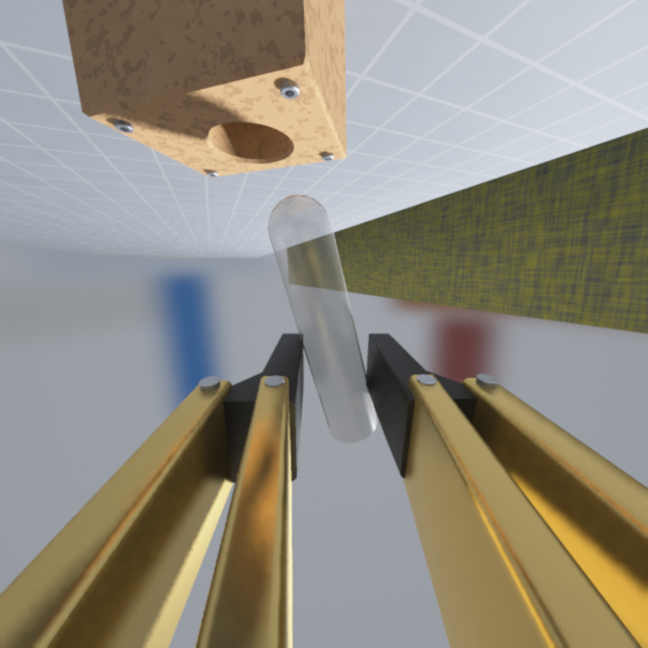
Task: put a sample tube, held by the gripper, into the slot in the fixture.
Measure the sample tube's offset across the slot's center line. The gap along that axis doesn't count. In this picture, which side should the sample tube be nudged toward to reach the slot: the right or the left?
It should be nudged toward the left.

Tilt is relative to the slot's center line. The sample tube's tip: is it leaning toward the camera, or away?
toward

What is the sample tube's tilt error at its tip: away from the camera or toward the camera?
The tip is off by 6° toward the camera.

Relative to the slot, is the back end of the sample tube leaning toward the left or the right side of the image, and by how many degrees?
Toward the right side, 14 degrees
